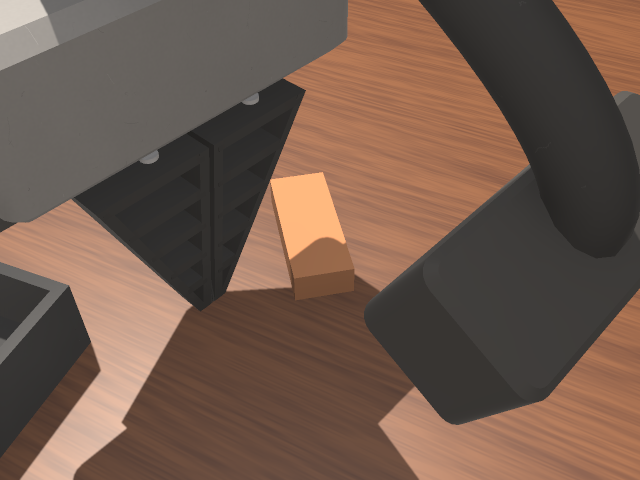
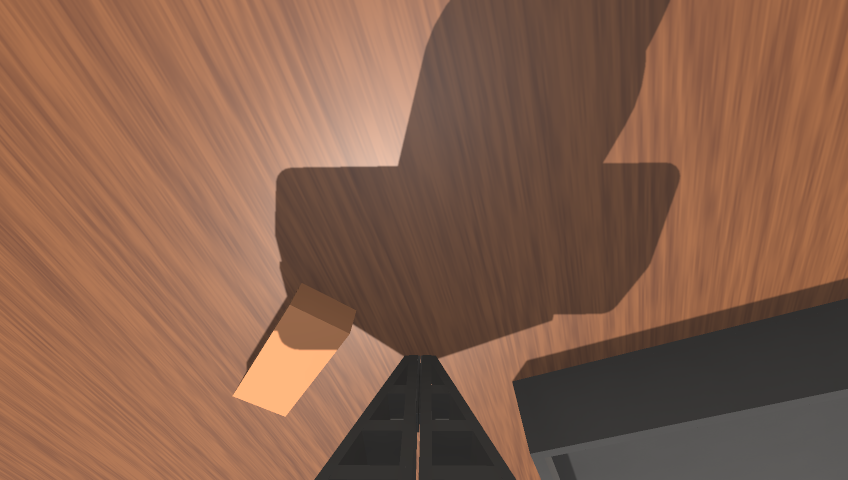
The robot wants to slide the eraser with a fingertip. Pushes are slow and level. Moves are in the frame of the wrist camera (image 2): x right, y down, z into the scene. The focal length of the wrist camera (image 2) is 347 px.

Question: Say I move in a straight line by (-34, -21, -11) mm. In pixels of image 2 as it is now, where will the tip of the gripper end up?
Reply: (320, 315)

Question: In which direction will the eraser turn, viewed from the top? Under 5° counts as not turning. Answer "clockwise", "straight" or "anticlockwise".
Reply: anticlockwise
